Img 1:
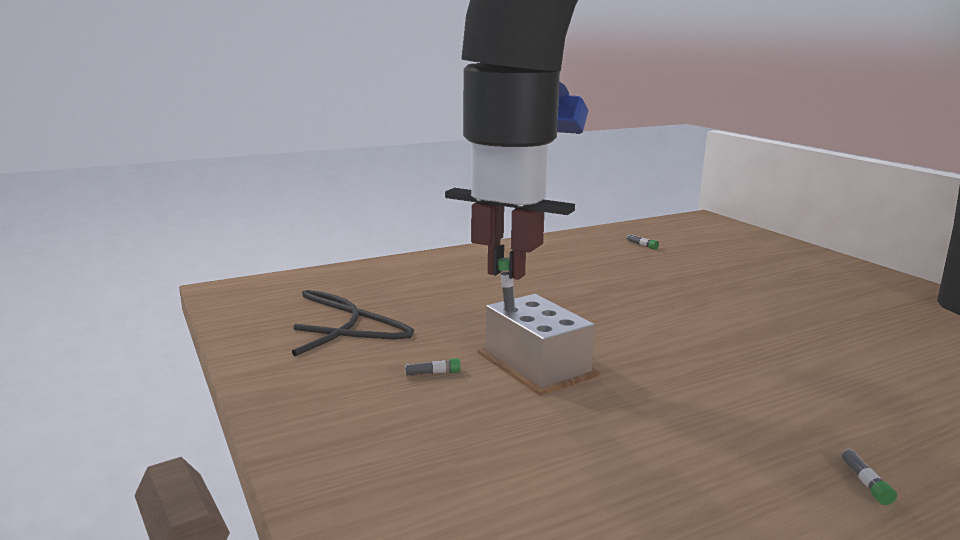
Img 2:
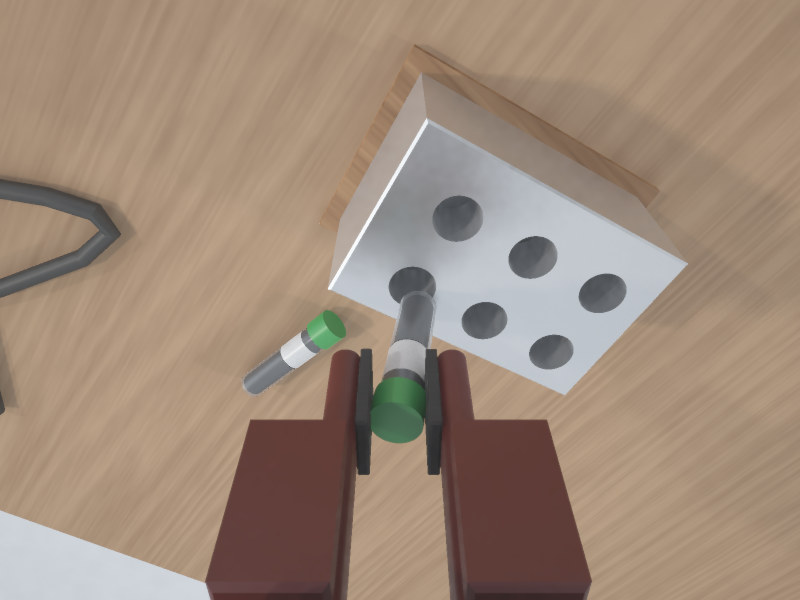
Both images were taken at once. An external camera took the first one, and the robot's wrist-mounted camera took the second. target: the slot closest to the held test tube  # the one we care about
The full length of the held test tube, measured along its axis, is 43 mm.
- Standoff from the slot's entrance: 0.7 mm
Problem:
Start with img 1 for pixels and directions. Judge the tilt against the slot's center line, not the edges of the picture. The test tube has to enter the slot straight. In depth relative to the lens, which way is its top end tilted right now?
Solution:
Away from the lens
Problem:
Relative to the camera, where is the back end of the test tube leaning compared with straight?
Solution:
Away from the camera
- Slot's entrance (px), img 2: (412, 287)
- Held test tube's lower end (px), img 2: (418, 304)
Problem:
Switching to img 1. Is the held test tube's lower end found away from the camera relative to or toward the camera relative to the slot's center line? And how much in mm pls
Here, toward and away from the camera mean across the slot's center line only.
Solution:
5.2 mm toward
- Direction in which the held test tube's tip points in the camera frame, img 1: [0.10, 0.96, 0.27]
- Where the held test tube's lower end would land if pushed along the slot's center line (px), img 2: (418, 303)
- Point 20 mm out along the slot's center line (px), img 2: (413, 334)
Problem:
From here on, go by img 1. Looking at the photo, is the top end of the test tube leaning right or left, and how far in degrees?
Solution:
Left, 7°
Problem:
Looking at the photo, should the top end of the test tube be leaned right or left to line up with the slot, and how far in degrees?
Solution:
Right, 7°
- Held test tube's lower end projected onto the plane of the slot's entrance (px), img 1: (510, 312)
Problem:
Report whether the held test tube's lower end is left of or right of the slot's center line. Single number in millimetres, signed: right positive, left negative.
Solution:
-0.6
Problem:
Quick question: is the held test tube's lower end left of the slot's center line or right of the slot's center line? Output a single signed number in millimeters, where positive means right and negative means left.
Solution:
-0.6
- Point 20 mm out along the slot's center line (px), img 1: (511, 286)
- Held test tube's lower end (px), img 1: (510, 311)
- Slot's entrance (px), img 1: (510, 309)
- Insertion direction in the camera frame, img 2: [0.00, -0.55, 0.83]
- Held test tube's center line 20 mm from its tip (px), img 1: (507, 287)
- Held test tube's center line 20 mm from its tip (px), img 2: (409, 352)
